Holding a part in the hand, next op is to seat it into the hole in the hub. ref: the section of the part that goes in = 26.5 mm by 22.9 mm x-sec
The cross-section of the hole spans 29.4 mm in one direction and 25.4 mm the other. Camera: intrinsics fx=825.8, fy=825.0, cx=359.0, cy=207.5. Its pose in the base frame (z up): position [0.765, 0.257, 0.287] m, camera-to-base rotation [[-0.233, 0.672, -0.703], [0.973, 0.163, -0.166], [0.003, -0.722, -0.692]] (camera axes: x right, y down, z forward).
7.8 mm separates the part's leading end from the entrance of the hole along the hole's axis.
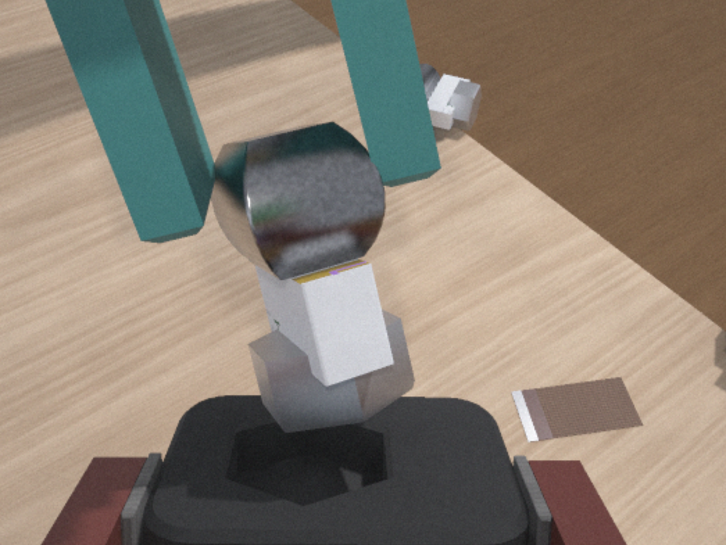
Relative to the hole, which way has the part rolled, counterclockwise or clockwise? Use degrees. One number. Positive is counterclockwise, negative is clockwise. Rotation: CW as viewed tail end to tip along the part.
+19
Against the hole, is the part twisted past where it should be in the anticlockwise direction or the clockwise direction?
anticlockwise
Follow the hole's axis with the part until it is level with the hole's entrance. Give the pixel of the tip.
[338, 441]
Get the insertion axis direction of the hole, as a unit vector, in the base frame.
[0.49, 0.10, -0.87]
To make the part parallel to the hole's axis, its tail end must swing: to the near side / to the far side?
near side
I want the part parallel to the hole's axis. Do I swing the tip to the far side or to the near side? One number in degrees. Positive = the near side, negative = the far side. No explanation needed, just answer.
-6
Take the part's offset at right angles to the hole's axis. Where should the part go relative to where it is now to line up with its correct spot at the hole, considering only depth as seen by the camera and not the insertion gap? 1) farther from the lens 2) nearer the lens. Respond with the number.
2
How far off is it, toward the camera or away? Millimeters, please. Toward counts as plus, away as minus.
-2.7 mm
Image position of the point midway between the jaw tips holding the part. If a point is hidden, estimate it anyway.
[294, 188]
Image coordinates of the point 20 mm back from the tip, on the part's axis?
[311, 284]
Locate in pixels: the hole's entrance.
[308, 450]
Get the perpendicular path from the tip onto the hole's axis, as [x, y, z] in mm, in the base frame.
[3.5, -4.1, 1.5]
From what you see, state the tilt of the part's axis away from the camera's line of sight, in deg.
70
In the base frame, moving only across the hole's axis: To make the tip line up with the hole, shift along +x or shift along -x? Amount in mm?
3.5 mm +x
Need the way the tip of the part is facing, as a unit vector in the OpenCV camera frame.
[0.22, 0.97, 0.13]
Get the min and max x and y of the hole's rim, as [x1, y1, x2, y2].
[226, 410, 387, 498]
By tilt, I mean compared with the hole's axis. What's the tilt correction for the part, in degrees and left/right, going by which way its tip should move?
14° left
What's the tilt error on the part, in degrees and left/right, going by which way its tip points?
14° right
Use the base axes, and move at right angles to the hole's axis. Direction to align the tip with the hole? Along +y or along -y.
-y
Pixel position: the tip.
[339, 399]
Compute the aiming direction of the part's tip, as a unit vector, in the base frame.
[0.51, 0.35, -0.79]
